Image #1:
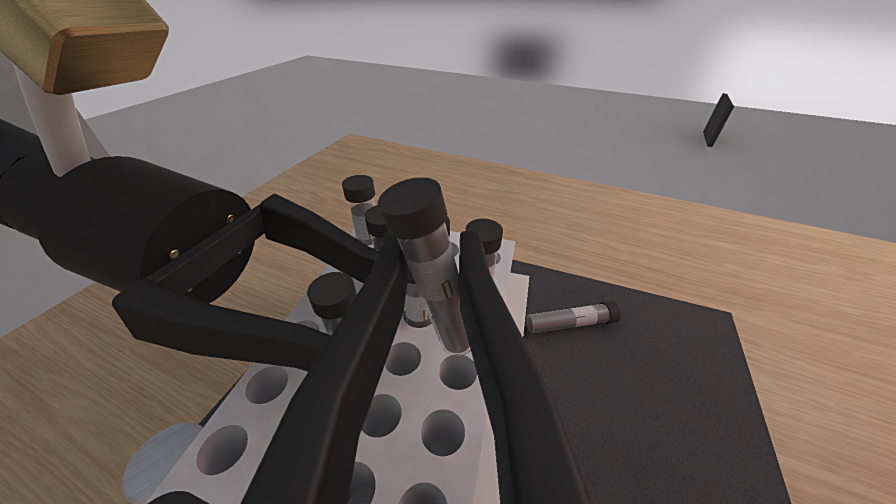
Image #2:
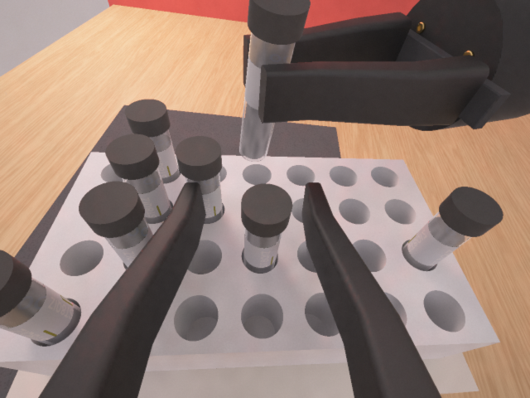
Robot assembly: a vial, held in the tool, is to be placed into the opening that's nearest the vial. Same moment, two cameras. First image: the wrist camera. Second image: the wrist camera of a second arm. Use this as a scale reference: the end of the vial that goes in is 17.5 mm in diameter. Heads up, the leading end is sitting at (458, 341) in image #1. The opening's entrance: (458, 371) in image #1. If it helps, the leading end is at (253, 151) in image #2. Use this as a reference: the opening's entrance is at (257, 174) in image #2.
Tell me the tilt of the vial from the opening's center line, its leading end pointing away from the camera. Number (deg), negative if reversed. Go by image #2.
11.1

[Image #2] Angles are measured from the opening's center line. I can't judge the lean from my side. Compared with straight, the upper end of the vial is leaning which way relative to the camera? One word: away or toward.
toward

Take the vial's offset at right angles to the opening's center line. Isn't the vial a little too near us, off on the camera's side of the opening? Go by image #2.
Yes

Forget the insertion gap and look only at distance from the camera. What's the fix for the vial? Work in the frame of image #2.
Move it away from the camera.

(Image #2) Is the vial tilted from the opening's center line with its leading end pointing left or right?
left

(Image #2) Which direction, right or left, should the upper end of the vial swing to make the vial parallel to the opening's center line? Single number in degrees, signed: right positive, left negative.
-4.6

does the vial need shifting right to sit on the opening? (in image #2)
yes
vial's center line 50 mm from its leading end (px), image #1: (434, 270)
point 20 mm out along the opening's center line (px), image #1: (458, 349)
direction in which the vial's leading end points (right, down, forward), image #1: [0.21, 0.72, 0.66]
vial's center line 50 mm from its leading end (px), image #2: (265, 84)
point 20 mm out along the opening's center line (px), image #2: (258, 152)
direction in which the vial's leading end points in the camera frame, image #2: [-0.15, 0.45, 0.88]
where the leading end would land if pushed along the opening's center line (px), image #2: (251, 175)
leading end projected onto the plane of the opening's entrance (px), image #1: (457, 364)
